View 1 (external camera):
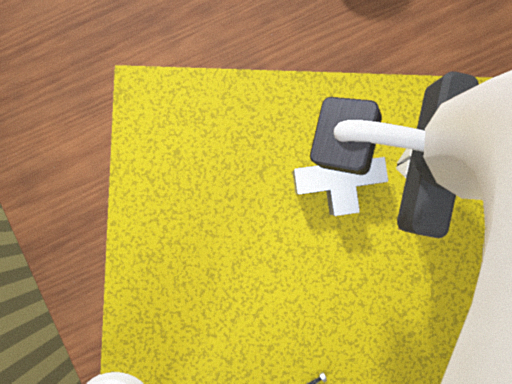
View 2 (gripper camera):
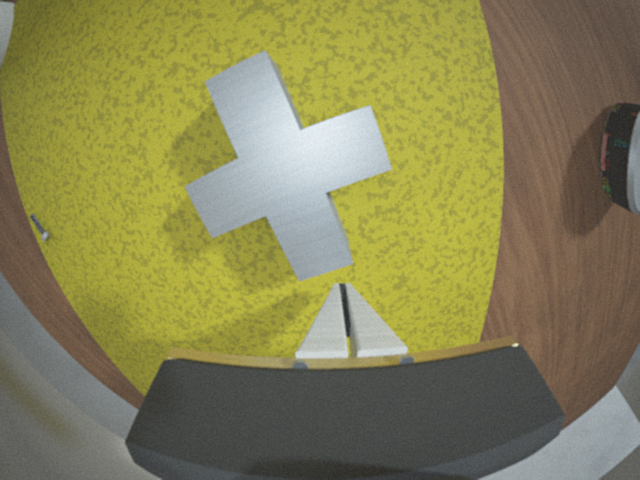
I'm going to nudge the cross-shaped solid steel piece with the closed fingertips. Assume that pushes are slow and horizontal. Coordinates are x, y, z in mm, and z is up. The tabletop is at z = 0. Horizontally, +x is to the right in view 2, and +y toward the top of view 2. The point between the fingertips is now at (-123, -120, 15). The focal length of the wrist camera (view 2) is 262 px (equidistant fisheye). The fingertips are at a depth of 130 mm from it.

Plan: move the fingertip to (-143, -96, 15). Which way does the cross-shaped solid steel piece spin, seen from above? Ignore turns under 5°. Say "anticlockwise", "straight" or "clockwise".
clockwise

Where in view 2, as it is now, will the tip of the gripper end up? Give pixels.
(301, 247)
